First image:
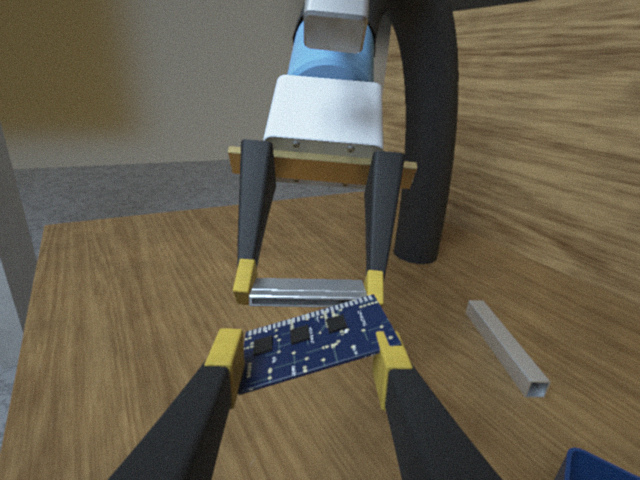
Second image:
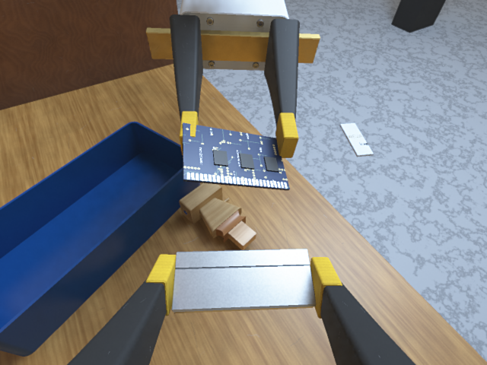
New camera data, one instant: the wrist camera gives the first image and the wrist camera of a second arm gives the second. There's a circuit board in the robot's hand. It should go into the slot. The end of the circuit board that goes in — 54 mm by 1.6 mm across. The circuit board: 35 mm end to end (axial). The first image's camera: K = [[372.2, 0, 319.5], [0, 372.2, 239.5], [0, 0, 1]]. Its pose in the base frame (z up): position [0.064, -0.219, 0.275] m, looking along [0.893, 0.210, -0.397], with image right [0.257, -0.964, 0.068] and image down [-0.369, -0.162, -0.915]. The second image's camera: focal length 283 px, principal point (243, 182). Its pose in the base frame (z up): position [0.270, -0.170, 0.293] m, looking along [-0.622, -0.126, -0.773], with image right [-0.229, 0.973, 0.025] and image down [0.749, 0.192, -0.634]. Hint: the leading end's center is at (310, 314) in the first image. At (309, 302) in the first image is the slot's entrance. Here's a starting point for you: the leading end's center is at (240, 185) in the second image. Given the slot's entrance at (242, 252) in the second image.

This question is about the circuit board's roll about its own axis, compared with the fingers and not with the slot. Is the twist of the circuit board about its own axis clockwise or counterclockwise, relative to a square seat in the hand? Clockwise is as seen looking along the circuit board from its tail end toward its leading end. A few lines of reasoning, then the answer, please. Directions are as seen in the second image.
Across its leading end, its midline runs from (185, 180) to (288, 189)
Square in the fingers, that would run from (184, 189) to (293, 181)
So it's rolled about 17° counterclockwise
Answer: Counterclockwise
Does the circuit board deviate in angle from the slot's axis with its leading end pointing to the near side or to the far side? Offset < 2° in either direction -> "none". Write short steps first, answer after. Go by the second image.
Leading end at (240, 185)
30 mm back along its center line: (233, 138)
If it were straight, that would be at (238, 137)
The difference has a component of 0.9 px to the far side
At about 1.23 px/mm, that's 0.9 / 1.23 = 0.7 mm
Its tail end leans asin(0.7 / 30) = 1° that way, so its leading end points to the near side
Answer: none
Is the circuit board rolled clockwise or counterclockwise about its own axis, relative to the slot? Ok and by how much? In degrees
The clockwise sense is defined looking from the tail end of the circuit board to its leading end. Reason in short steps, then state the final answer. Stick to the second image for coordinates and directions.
Across its leading end, its midline runs from (185, 180) to (288, 189)
Matched to the slot, that would run from (184, 189) to (293, 181)
So it's rolled about 17° counterclockwise
Answer: 17° counterclockwise
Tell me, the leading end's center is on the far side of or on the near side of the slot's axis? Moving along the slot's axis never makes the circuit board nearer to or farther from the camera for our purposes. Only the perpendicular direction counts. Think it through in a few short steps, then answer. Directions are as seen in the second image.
The second image: leading end at (240, 185), slot at (242, 252)
The first image: leading end at (310, 314), slot at (309, 302)
Let g be the gap along the axis, d the offset away from the second image's camera, and s the offset to the right in the second image
s ≈ 0.3 mm
In the second image it looks 31.0 mm out along the axis: 0.95 g - 0.31 d = 31.0
In the first image it looks 4.8 mm out along the axis: 0.43 g + 0.9 d - 0.09 s = 4.8
Solving: g = 29.7 mm, d = -8.8 mm
Answer: Near side
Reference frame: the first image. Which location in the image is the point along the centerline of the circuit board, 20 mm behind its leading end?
(315, 342)
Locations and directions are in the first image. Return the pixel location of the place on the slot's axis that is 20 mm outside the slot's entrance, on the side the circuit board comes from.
(309, 322)
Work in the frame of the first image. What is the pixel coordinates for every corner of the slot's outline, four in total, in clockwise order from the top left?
(251, 298), (365, 300), (365, 306), (252, 304)
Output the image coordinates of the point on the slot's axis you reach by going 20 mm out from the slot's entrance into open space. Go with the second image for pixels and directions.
(240, 211)
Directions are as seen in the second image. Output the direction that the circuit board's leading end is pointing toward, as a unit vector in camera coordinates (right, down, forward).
[0.13, 0.83, -0.54]
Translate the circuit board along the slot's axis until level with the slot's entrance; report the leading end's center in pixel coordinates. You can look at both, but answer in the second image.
(242, 245)
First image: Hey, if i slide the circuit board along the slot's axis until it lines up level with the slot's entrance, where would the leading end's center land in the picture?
(310, 285)
